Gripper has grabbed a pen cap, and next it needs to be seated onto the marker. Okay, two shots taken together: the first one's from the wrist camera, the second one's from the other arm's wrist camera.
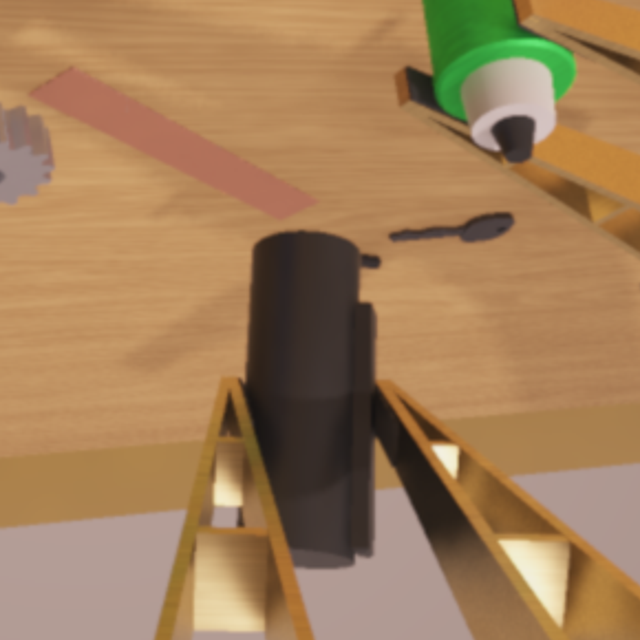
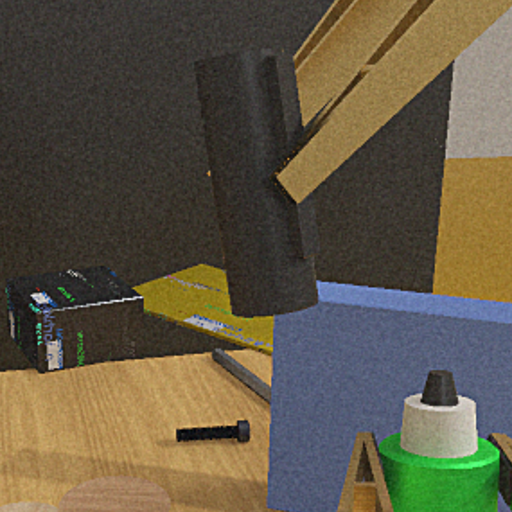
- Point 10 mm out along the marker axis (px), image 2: (442, 314)
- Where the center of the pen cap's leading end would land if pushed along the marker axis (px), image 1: (302, 206)
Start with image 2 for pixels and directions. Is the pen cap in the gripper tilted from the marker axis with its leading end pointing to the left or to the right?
Right
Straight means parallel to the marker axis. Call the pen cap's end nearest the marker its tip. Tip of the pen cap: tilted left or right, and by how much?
Right by 9°
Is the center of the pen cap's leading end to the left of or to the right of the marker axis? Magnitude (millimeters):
Left, 29.6 mm
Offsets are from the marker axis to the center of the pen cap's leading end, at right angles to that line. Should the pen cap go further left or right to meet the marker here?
right
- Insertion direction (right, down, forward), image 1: [0.03, -0.86, 0.51]
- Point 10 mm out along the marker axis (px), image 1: (529, 214)
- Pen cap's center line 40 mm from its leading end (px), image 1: (296, 509)
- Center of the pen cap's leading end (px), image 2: (275, 308)
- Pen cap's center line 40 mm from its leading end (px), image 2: (244, 94)
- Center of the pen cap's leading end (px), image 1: (306, 251)
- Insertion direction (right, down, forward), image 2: [0.00, 0.99, 0.13]
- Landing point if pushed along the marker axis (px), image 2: (275, 350)
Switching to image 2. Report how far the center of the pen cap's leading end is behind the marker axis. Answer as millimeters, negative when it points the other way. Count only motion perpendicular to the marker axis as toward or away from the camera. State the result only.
+14.9
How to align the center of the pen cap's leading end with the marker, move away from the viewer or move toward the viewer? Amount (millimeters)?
Toward, 14.9 mm
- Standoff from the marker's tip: 8.1 mm
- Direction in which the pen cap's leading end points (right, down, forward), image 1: [0.11, -0.91, 0.39]
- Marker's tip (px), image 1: (518, 156)
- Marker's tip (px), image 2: (440, 372)
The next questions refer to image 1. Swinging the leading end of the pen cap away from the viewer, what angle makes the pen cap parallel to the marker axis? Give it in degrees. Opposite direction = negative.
+6
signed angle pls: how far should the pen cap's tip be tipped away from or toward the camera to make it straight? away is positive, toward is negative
+6°
